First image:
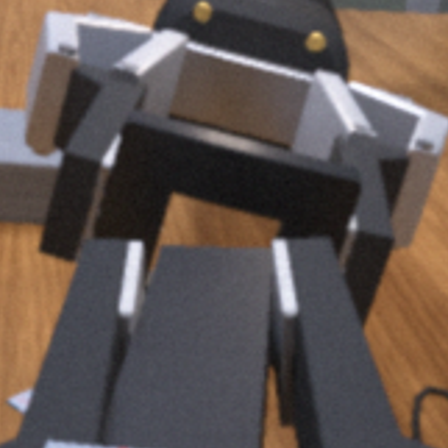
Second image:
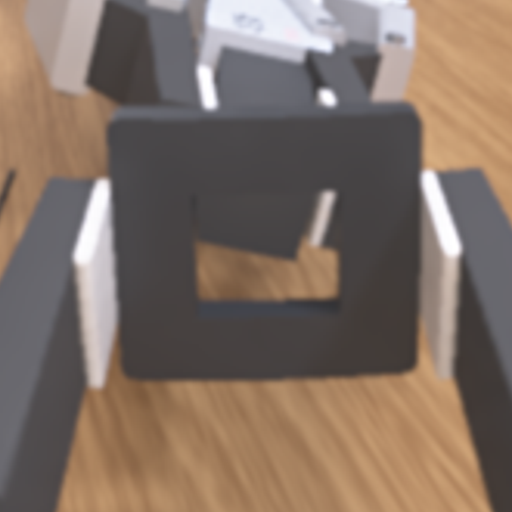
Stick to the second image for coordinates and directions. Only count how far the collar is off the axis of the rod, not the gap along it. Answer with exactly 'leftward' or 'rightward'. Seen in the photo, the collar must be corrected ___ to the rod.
leftward
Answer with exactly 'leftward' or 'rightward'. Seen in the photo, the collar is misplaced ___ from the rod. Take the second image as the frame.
rightward
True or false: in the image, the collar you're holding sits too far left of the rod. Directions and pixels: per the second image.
False
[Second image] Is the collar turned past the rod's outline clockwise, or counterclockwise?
counterclockwise
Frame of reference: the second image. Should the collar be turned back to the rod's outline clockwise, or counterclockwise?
clockwise
